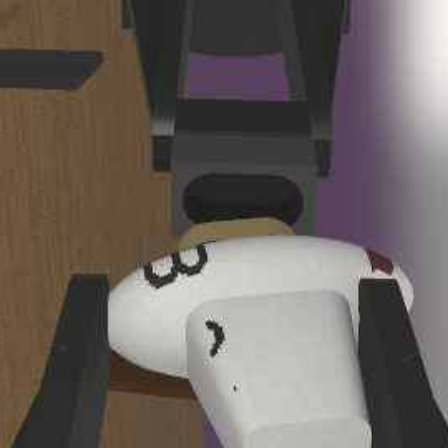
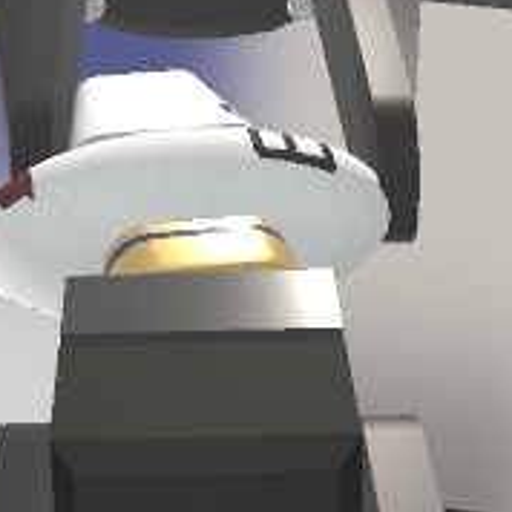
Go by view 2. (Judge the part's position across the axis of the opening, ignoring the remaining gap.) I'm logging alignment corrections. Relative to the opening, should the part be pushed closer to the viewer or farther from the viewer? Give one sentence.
It should be pushed closer to the viewer.

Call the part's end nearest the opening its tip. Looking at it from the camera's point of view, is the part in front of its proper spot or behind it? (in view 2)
behind

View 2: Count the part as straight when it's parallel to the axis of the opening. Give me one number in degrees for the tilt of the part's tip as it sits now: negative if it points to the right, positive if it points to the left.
-10°

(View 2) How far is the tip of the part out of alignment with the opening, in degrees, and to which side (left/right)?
10 degrees, right

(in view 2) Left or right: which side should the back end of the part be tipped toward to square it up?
Right

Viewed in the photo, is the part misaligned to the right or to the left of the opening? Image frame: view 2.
Right

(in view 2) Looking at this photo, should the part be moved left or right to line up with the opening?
It should be moved left.

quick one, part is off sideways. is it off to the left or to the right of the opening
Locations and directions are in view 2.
to the right
